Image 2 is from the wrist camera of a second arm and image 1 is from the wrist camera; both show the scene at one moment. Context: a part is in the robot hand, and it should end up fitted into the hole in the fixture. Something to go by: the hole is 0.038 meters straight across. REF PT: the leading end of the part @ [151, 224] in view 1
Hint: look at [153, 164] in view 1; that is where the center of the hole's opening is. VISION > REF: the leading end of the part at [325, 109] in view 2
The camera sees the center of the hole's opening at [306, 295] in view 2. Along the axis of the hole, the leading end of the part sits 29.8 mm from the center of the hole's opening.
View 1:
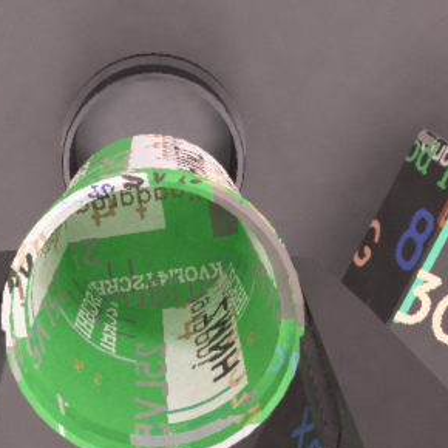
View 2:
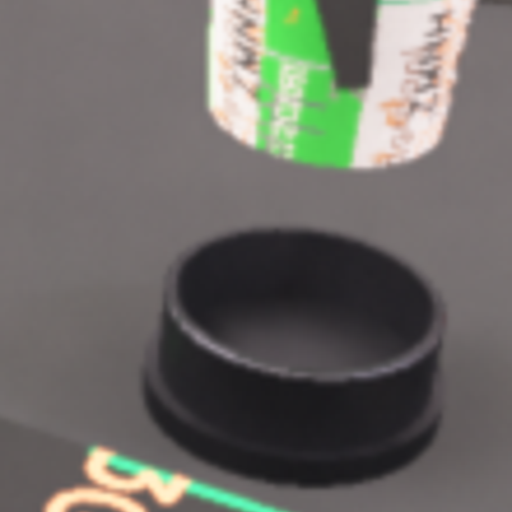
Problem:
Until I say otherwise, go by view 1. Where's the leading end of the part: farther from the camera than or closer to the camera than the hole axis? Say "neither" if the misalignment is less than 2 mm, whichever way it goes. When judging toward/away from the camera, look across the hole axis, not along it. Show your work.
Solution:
View 1: leading end at [151, 224], hole at [153, 164]
View 2: leading end at [325, 109], hole at [306, 295]
Let g be the gap along the axis, d the offset away from view 1's camera, and s the offset to the right in view 1
s ≈ -0.2 mm
In view 1 it looks 10.2 mm out along the axis: 0.31 g + 0.95 d = 10.2
In view 2 it looks 25.5 mm out along the axis: 0.85 g - 0.07 d - 0.52 s = 25.5
Solving: g = 30.0 mm, d = 1.0 mm
Final answer: neither

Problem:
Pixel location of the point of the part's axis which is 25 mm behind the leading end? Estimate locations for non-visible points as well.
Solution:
[152, 301]

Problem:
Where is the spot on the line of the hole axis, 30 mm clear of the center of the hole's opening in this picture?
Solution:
[152, 219]

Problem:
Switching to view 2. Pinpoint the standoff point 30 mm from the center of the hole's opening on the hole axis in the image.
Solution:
[332, 109]

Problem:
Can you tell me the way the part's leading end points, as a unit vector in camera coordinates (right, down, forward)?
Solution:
[-0.14, 0.81, 0.57]

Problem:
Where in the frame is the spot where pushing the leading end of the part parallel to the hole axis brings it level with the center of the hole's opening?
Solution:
[300, 294]

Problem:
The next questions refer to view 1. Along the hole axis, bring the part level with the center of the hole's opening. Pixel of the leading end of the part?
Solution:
[152, 168]
